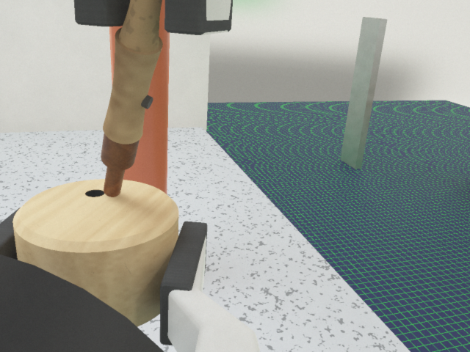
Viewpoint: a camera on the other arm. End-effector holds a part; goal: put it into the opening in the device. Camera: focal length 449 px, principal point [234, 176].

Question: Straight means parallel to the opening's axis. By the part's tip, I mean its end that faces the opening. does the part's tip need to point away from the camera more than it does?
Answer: no

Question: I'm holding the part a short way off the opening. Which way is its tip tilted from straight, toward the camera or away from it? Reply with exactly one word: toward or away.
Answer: away

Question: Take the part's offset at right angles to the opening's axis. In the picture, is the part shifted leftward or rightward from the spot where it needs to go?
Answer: It's shifted rightward.

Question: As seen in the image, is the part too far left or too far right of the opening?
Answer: Too far right

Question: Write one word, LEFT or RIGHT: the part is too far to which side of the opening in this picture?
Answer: RIGHT

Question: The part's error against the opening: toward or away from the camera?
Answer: Toward

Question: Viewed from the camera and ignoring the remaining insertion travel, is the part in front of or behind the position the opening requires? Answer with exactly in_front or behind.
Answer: in_front

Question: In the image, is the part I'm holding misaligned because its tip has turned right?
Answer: No

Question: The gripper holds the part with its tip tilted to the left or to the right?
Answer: The tip is tilted to the left.
